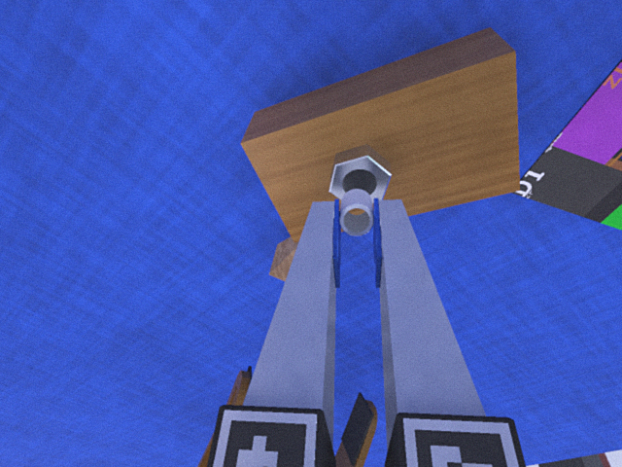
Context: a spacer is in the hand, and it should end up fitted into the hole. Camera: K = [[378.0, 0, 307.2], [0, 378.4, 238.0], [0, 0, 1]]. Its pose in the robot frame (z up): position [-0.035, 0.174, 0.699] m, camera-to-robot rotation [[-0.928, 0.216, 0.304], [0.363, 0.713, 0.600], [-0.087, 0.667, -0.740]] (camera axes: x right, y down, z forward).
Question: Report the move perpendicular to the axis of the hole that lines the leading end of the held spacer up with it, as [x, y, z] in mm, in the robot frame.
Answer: [-2.1, -3.7, 0.0]
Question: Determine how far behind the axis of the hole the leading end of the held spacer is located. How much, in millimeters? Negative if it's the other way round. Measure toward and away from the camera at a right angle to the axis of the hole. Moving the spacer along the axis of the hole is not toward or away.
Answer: 4
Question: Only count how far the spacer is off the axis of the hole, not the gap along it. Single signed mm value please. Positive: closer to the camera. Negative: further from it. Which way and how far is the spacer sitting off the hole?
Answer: -4
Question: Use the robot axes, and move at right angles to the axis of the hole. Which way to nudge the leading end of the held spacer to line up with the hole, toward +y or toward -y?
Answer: -y
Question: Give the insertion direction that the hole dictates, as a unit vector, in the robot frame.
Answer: [0.00, 0.00, -1.00]
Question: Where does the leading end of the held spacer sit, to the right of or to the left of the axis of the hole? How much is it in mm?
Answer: Left, 1 mm
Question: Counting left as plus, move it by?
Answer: -1 mm
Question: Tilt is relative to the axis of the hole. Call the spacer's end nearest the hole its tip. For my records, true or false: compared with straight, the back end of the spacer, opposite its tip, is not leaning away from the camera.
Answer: True
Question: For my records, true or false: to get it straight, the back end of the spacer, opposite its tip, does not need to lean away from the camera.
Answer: False
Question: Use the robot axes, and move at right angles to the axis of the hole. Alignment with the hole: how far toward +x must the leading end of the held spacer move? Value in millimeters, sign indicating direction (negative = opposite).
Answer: -2
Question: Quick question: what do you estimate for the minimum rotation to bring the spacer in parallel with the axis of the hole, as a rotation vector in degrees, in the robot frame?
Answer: [-17, 4, 0]
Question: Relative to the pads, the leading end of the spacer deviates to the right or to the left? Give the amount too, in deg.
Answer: 0°
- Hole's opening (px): (359, 184)
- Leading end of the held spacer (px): (356, 203)
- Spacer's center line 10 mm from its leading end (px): (356, 215)
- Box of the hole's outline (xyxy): [342, 169, 376, 198]
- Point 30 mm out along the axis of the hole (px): (361, 249)
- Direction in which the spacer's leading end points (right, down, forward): [0.12, -0.42, 0.90]
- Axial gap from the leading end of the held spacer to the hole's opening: 5 mm
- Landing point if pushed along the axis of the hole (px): (356, 194)
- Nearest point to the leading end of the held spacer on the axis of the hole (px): (359, 193)
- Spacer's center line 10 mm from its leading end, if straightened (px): (356, 224)
